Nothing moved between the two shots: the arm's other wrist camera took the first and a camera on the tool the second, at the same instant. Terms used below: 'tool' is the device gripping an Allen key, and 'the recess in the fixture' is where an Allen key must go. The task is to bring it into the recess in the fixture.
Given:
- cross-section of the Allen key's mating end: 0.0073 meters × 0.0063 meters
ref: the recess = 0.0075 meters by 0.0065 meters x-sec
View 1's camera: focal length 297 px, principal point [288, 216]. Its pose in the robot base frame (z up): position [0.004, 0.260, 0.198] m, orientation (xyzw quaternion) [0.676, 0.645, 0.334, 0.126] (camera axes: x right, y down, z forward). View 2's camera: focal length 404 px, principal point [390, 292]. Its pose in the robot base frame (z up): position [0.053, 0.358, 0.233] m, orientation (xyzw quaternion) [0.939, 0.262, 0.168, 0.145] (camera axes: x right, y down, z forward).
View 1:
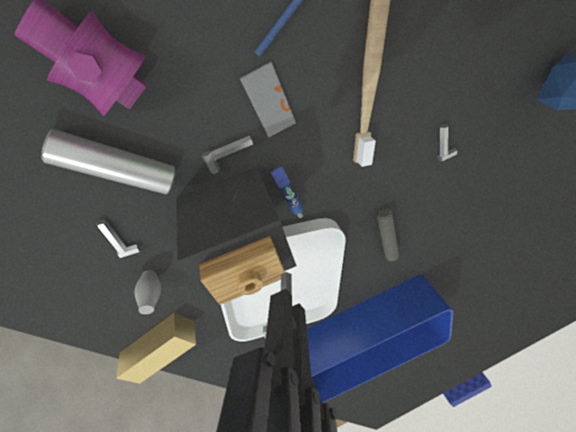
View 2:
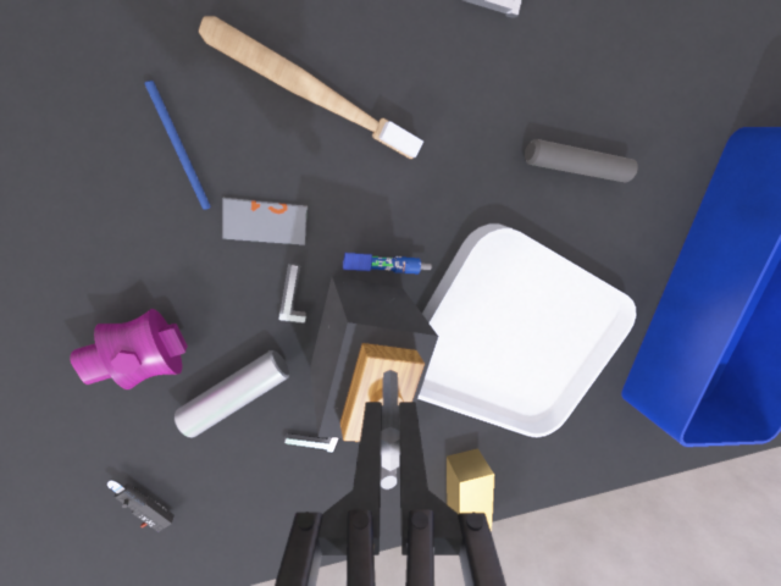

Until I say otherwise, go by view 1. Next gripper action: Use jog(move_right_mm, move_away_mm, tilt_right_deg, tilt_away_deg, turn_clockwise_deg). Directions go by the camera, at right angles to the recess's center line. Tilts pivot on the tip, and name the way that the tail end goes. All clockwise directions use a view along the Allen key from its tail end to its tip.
jog(-21.8, 10.5, 16, 9, 17)
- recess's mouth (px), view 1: [251, 287]
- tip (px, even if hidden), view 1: [286, 275]
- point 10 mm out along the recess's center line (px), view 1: [254, 300]
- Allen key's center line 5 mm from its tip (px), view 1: [286, 282]
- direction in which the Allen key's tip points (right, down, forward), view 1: [0.00, -0.54, 0.84]
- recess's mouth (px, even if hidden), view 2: [389, 409]
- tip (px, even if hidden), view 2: [390, 374]
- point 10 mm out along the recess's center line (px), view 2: [394, 423]
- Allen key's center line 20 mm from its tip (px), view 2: [390, 412]
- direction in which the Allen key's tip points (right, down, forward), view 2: [0.00, -0.54, 0.84]
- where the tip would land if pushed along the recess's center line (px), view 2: [385, 364]
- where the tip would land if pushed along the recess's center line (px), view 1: [282, 265]

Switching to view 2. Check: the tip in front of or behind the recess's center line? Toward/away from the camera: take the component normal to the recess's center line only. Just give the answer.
in front

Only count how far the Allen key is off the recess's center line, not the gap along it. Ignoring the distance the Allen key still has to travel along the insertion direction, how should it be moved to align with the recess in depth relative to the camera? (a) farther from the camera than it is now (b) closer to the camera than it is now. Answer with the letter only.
a

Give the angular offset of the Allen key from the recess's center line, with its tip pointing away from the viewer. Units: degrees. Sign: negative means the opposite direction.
-7

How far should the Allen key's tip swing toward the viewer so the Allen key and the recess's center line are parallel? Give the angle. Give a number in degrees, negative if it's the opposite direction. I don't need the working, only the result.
-7
